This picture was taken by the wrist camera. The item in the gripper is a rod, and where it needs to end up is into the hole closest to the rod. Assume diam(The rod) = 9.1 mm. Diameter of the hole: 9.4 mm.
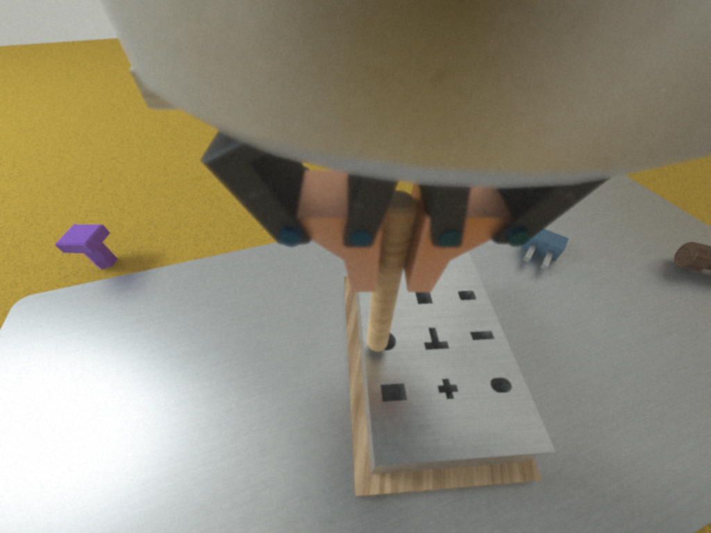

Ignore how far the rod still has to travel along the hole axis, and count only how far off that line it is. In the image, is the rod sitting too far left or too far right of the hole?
Left
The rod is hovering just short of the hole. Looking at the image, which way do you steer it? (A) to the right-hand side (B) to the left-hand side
A
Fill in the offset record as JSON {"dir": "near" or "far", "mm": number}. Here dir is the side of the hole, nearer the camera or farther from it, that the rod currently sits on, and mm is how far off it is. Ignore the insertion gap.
{"dir": "near", "mm": 4.2}
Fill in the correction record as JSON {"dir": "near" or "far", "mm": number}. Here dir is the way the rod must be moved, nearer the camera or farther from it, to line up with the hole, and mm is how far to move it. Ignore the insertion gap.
{"dir": "far", "mm": 4.2}
